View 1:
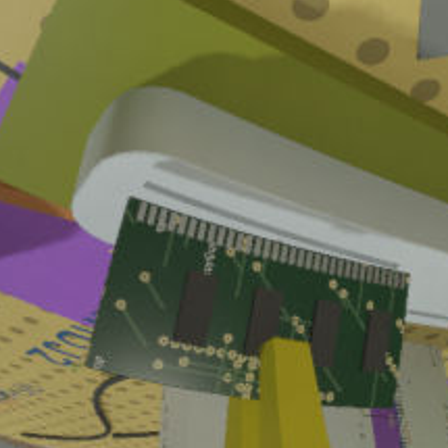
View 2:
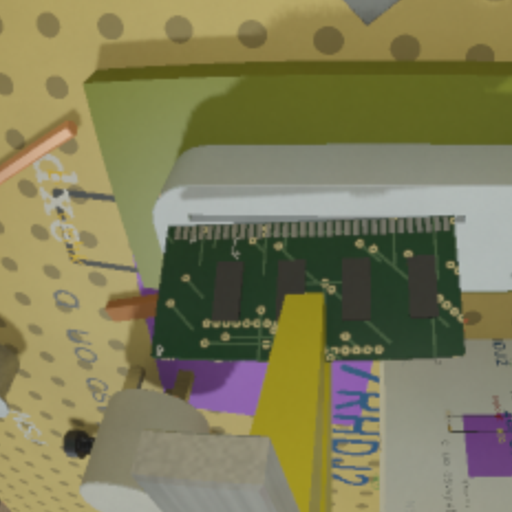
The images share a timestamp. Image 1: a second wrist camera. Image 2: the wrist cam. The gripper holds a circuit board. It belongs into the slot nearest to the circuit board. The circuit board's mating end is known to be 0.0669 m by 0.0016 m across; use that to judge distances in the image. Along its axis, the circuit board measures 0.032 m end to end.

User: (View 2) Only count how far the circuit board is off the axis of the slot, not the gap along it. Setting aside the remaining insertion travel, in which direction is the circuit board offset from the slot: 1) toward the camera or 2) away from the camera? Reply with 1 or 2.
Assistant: 1
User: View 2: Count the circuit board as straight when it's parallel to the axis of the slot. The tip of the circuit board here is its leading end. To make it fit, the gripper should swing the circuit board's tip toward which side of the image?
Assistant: Right
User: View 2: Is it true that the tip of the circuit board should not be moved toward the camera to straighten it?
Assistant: Yes
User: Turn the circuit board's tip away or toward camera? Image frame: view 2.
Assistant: away
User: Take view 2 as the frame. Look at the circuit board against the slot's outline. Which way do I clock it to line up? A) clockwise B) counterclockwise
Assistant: A
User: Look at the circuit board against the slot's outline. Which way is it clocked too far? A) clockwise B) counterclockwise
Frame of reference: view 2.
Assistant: B
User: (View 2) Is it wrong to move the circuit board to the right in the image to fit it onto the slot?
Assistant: No
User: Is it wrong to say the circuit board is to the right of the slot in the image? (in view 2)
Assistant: Yes
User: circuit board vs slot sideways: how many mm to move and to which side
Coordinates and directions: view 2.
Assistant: 4.1 mm, right
